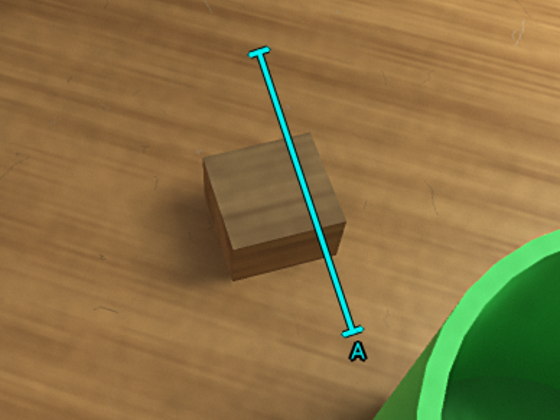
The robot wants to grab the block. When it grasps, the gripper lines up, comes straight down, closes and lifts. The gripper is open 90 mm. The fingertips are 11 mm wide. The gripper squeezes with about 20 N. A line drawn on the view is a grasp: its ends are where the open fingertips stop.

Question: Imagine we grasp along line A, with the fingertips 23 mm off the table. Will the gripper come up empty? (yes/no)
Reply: yes
